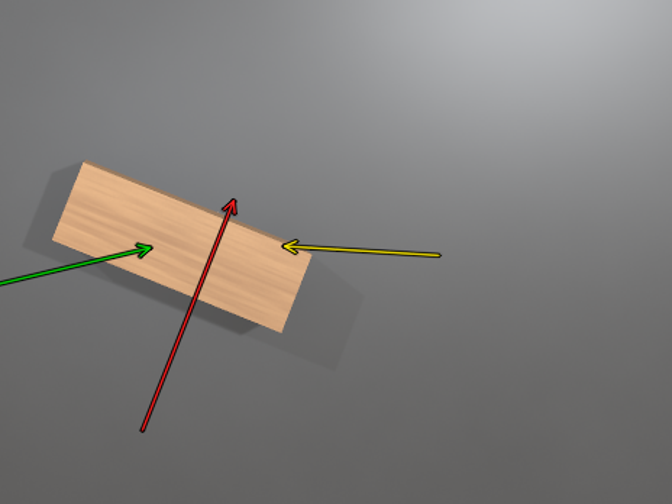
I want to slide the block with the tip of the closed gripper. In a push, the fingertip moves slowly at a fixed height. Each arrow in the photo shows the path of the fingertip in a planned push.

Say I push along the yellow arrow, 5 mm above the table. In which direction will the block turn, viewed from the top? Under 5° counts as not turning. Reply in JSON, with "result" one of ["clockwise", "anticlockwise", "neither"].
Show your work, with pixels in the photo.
The push goes from (439, 255) to (284, 246).
In the photo, it goes mostly left.
The center of mass is at (180, 243).
The push's line passes through the center of mass.
Pushing left, through the center of mass, slides it with almost no turn.
Answer: {"result": "neither"}
